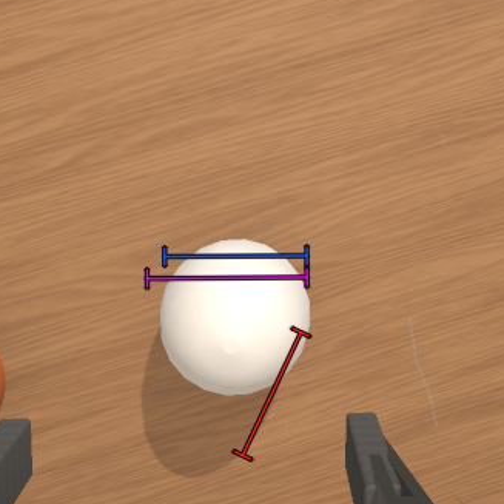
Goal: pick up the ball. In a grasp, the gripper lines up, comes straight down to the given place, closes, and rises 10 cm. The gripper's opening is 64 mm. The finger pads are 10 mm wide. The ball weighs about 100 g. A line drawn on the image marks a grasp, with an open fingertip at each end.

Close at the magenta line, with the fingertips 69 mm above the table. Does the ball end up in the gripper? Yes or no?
No
